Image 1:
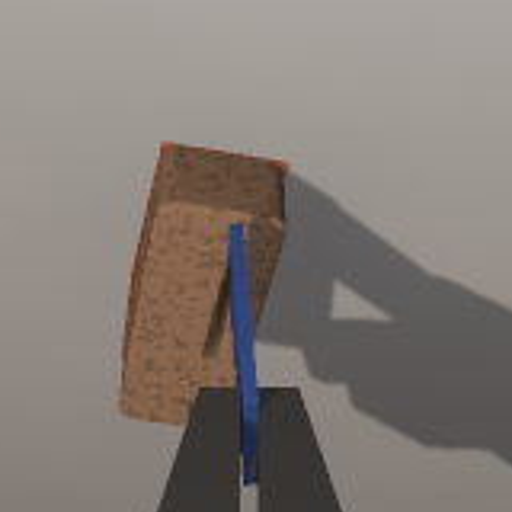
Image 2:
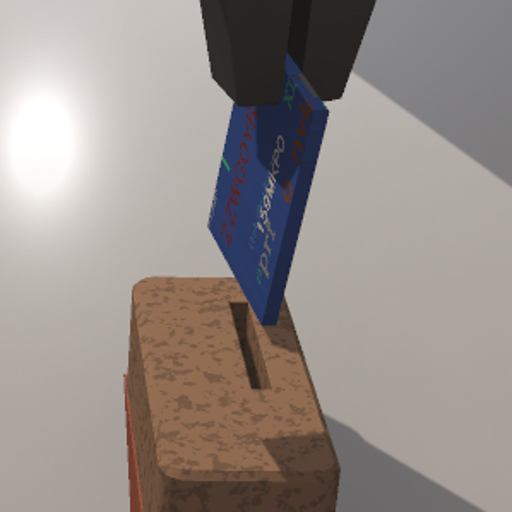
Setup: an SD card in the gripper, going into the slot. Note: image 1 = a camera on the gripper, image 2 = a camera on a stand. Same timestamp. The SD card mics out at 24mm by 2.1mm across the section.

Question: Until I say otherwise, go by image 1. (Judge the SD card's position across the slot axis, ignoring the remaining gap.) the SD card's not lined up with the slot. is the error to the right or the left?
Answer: to the right
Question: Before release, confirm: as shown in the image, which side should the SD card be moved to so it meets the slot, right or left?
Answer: Left
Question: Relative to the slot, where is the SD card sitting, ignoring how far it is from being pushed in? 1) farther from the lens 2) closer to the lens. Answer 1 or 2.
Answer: 2
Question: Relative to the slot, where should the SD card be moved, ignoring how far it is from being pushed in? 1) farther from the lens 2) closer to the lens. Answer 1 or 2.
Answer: 1
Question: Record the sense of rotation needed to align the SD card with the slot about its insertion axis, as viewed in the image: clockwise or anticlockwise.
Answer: clockwise
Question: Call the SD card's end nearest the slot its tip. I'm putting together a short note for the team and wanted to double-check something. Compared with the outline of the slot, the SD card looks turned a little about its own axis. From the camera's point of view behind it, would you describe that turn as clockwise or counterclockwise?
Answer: Counterclockwise
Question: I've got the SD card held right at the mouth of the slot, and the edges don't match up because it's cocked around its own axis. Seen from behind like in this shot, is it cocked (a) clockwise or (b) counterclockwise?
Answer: b
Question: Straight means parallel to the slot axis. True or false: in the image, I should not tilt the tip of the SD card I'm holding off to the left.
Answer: True
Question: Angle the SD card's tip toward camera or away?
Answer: away
